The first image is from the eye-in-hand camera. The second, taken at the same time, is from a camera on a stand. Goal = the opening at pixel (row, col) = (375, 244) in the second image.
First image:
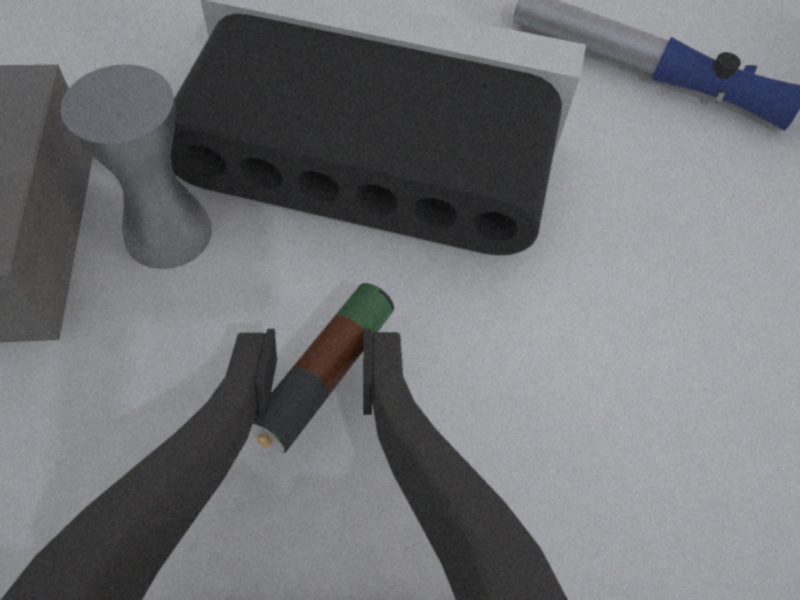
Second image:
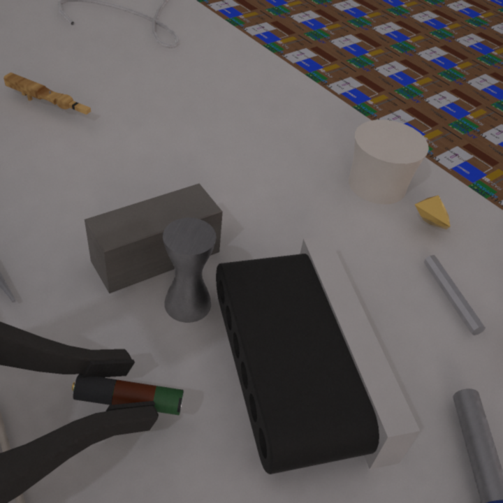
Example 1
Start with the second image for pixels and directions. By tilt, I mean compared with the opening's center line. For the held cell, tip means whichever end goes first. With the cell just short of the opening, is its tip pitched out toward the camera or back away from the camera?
Out toward the camera
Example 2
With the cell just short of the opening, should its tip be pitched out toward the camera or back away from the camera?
Back away from the camera
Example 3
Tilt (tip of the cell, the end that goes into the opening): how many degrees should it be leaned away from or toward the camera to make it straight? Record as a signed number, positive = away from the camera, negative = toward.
5°
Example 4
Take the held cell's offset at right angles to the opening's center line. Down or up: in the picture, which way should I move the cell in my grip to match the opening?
up
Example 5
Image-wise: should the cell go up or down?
Up
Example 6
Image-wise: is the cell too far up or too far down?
Too far down
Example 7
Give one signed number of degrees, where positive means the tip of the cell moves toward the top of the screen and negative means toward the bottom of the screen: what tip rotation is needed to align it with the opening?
18
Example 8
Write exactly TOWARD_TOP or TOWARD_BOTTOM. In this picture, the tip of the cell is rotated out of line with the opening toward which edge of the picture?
TOWARD_BOTTOM
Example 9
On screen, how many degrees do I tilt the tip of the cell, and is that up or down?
18°, up
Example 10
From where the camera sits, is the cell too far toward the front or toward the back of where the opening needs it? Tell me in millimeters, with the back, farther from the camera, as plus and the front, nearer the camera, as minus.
-3 mm
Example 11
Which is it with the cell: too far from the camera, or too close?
Too close to the camera, 3 mm.
